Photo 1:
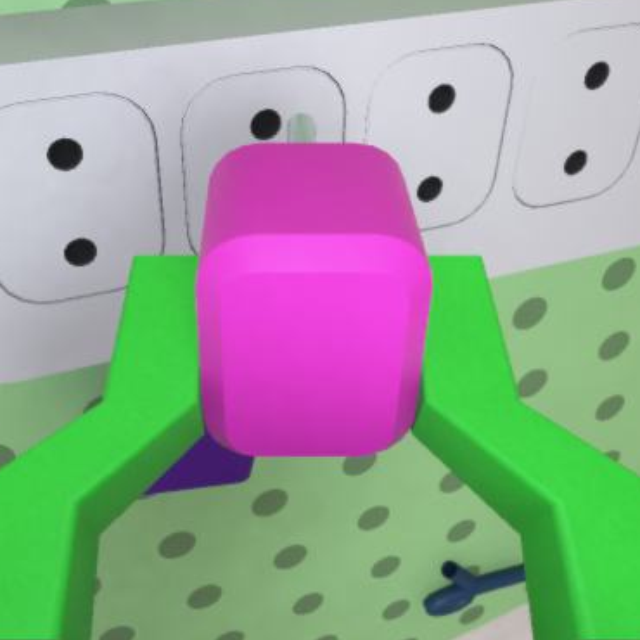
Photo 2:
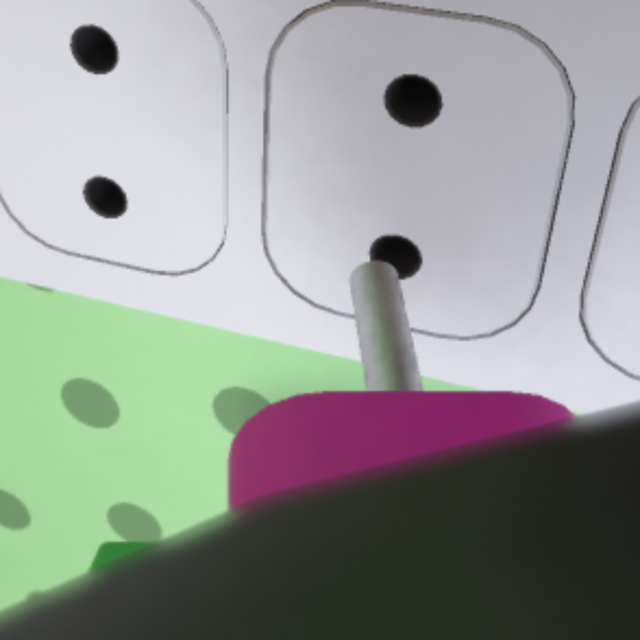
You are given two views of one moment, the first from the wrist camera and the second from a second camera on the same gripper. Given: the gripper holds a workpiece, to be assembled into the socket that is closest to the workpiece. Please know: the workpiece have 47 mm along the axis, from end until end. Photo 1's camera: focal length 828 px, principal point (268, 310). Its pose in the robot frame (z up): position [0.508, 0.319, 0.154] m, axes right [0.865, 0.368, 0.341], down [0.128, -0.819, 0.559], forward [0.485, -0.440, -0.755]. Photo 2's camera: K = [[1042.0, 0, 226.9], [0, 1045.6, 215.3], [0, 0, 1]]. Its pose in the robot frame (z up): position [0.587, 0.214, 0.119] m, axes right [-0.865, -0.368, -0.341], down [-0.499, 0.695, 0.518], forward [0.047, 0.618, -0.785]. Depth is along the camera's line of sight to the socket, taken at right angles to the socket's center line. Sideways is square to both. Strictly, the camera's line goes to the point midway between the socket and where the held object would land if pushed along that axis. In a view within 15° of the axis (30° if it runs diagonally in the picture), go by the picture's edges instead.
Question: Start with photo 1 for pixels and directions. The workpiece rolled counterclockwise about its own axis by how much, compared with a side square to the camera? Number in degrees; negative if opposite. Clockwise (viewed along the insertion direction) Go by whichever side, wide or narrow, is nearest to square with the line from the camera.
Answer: -5
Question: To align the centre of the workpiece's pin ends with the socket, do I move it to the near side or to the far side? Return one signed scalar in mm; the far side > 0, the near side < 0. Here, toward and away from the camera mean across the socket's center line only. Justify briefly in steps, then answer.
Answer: Photo 1: leading end at (299, 181), socket at (265, 173)
Photo 2: leading end at (365, 357), socket at (403, 182)
Let g be the gap along the axis, d the offset away from photo 1's camera, and s the offset to the right in photo 1
s ≈ 3.6 mm
In photo 1 it looks 4.3 mm out along the axis: 0.55 g + 0.84 d - 0.02 s = 4.3
In photo 2 it looks 16.5 mm out along the axis: 0.53 g - 0.56 d + 0.64 s = 16.5
Solving: g = 19.1 mm, d = -7.3 mm
Answer: 7.3
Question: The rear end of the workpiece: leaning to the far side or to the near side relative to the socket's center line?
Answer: Near side
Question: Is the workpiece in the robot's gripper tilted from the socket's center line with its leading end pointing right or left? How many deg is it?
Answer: Right, 16°
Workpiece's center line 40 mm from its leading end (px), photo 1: (309, 334)
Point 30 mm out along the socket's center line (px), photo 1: (331, 257)
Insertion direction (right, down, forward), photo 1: [-0.34, -0.56, 0.76]
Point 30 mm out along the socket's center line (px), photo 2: (327, 364)
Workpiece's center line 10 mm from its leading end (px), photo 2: (378, 436)
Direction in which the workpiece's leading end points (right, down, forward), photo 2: [0.00, -0.56, 0.83]
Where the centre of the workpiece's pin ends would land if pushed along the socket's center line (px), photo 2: (407, 247)
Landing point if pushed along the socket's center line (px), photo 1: (259, 133)
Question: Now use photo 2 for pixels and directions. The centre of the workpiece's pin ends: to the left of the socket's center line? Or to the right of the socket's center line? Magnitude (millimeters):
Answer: Right, 2.8 mm
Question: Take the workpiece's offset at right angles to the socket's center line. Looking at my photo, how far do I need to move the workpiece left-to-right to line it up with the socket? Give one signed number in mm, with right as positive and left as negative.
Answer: -2.8 mm
